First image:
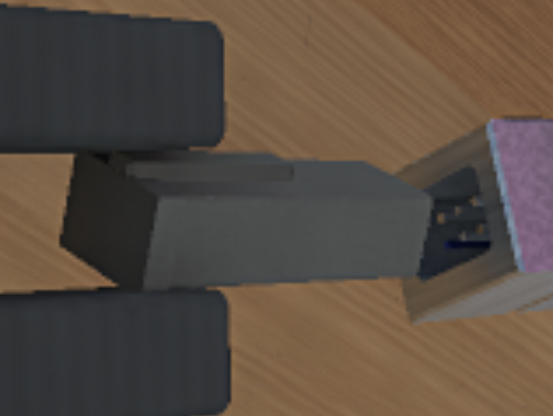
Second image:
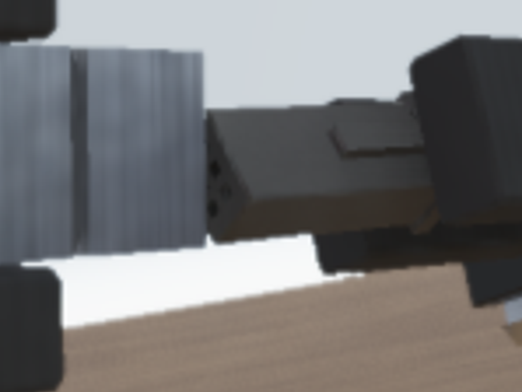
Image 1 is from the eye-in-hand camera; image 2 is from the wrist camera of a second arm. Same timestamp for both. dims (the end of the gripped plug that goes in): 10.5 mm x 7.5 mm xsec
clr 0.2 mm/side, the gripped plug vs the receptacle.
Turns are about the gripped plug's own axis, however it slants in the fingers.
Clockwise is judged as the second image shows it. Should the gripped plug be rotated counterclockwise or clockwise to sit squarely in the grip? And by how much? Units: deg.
Clockwise, 20°
